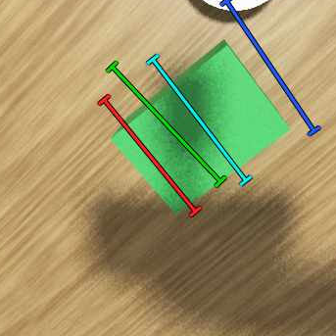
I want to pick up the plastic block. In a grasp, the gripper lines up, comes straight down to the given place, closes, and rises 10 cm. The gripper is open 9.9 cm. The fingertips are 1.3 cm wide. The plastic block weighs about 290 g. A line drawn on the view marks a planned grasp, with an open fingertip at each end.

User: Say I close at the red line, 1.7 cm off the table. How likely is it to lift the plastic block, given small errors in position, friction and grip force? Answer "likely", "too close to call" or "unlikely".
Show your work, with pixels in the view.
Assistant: Open fingertips: [104, 99] and [195, 211]
Way in: clear.
The fingers overlap it by 4.5 cm from their tips.
Width at the pads: 5.9 cm
Once gripped, the pads press on it head-on.
Weight: about 290 g
Center of mass: [201, 123], 4.2 cm horizontally from the middle of where it's gripped
The pads can hold that.
Answer: likely
